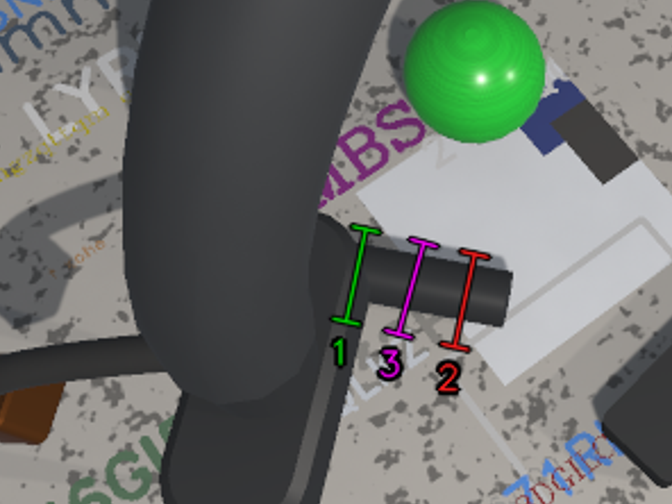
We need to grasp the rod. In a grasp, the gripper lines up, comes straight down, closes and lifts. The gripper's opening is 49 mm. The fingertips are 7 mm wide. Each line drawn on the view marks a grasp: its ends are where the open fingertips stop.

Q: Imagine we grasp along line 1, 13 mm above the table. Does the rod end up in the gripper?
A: Yes
